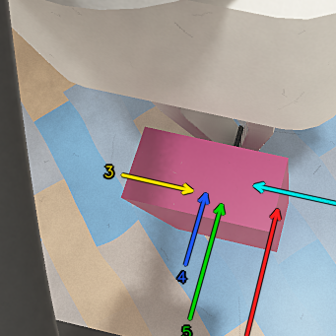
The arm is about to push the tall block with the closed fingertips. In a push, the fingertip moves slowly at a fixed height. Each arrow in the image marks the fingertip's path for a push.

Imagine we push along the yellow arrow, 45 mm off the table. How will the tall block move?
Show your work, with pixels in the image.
The push goes from [122, 175] to [191, 190].
In the image, it goes mostly right.
The center of mass is at [222, 200]. Projected to the push's height, it's at [219, 196].
The push's line passes through the center of mass.
Pushing right, through the center of mass, slides it with almost no turn.
Answer: It slides along with almost no turn.
